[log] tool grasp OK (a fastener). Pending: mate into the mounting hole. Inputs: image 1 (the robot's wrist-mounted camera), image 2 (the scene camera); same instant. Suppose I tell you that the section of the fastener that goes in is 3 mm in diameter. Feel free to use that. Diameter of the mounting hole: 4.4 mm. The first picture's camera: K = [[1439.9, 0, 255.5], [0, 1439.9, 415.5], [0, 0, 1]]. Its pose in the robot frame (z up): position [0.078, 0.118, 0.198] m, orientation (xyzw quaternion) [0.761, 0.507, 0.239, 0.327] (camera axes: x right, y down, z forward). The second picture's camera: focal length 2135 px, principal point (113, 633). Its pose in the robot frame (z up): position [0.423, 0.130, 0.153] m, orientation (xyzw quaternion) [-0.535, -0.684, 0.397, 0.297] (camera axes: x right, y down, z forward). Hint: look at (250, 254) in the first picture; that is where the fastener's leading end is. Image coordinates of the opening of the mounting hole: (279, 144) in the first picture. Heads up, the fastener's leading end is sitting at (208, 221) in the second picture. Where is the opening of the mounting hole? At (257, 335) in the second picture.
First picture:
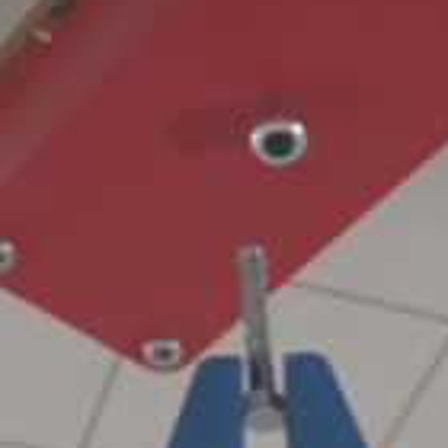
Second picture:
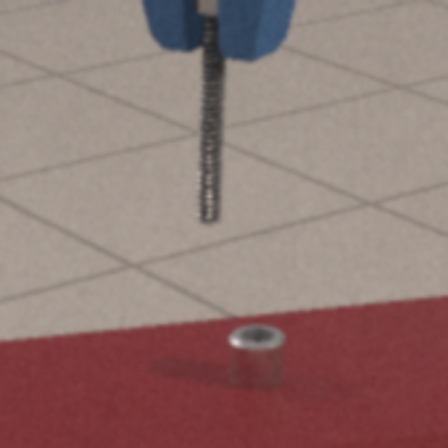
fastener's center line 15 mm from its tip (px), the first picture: (257, 341)
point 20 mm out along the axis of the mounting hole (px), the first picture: (286, 250)
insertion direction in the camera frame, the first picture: [-0.03, -0.74, 0.67]
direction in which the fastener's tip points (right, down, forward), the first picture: [-0.06, -0.73, 0.68]
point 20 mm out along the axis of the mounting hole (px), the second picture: (260, 176)
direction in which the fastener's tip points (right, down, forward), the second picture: [-0.01, 0.86, 0.51]
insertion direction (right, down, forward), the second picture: [0.02, 0.86, 0.51]
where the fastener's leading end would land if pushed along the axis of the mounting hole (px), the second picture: (208, 340)
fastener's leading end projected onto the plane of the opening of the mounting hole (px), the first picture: (247, 175)

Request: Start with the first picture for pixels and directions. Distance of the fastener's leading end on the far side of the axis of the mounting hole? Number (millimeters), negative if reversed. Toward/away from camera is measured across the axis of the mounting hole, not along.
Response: 4.6

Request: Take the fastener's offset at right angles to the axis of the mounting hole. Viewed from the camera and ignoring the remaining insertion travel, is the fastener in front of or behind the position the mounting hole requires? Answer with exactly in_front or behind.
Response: behind

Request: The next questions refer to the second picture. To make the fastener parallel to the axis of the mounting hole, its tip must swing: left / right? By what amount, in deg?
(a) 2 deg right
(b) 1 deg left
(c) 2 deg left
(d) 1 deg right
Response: a

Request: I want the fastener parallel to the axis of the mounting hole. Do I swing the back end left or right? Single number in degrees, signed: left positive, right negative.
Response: 2

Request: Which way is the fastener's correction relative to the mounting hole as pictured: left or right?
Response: Right

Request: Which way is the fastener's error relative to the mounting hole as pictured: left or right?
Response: Left
